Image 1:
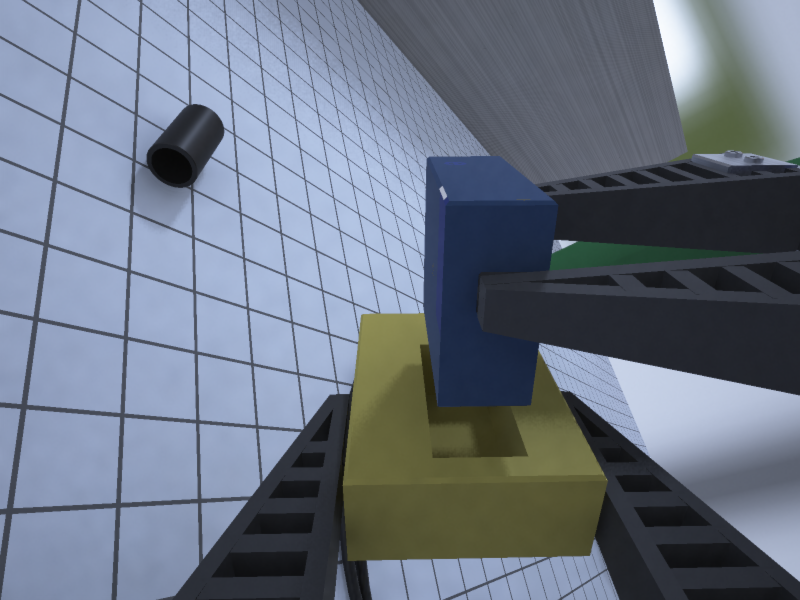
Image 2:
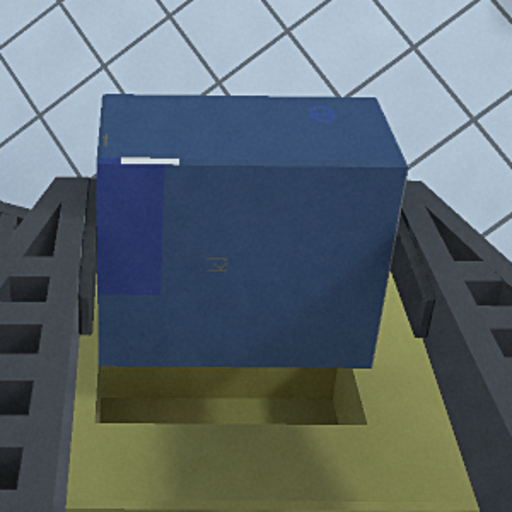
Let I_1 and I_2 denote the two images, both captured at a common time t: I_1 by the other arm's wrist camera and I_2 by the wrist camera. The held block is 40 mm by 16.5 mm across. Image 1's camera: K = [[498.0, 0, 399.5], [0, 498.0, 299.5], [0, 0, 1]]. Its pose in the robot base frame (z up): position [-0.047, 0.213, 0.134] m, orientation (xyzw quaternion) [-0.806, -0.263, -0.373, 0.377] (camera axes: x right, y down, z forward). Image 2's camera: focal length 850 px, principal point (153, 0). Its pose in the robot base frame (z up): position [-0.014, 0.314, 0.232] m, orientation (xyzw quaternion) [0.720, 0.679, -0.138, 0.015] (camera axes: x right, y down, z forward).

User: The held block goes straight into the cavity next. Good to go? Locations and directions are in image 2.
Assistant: Yes. It's lined up and straight, so push it straight in.
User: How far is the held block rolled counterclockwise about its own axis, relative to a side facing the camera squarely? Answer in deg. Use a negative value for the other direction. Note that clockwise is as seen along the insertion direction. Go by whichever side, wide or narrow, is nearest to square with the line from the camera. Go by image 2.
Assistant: 9
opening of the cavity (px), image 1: (465, 391)
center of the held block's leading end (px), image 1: (467, 349)
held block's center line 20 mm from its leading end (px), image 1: (473, 262)
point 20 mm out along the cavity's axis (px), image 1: (470, 310)
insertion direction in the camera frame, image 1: [0.00, 0.90, 0.43]
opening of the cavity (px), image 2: (226, 375)
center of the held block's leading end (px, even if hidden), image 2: (230, 326)
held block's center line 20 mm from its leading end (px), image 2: (238, 224)
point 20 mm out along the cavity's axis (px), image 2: (234, 280)
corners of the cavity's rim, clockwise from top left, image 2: (100, 331), (343, 332), (367, 425), (94, 423)
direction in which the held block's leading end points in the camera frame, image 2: [-0.02, 0.90, 0.43]
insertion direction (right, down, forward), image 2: [-0.02, 0.90, 0.43]
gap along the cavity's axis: 10.7 mm
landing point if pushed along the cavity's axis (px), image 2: (226, 375)
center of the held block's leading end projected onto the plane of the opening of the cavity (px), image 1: (465, 391)
